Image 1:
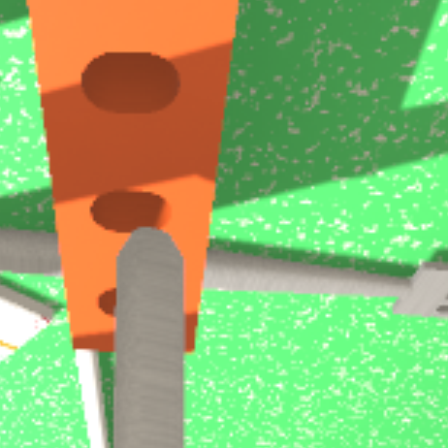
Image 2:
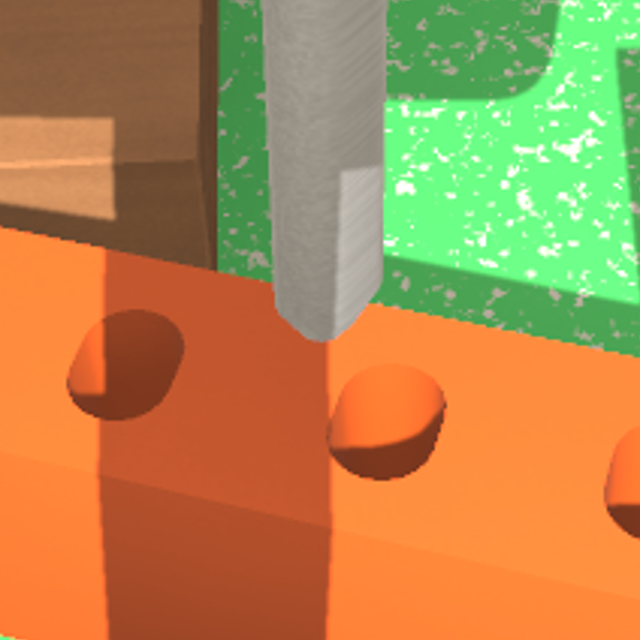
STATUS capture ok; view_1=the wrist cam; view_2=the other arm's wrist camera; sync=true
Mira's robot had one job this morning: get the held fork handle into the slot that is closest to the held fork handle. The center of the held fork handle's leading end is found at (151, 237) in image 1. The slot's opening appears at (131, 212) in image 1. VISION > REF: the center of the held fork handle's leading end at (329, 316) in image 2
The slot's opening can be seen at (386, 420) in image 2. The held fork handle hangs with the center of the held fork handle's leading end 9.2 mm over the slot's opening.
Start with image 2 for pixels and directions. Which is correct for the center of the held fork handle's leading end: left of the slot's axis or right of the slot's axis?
Left
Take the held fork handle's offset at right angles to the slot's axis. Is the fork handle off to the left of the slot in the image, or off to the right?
It's off to the left.
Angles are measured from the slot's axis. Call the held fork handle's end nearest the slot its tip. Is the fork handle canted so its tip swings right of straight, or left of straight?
Left
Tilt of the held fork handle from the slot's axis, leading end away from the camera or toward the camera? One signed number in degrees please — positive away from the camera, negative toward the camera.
-1
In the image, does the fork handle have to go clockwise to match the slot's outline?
No.
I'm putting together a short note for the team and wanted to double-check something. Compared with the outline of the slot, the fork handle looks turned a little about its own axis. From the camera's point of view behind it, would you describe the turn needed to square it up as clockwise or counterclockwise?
Counterclockwise
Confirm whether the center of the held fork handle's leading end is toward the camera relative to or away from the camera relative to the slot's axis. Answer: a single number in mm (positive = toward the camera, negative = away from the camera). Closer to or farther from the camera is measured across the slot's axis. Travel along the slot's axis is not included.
-5.3
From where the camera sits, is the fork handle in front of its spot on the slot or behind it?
behind
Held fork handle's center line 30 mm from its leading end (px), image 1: (149, 419)
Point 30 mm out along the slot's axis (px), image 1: (122, 380)
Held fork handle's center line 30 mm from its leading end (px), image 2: (325, 73)
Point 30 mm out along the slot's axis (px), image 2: (380, 203)
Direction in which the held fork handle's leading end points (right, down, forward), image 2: [0.03, 0.65, 0.76]
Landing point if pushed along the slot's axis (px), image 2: (332, 377)
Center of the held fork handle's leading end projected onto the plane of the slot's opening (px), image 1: (153, 186)
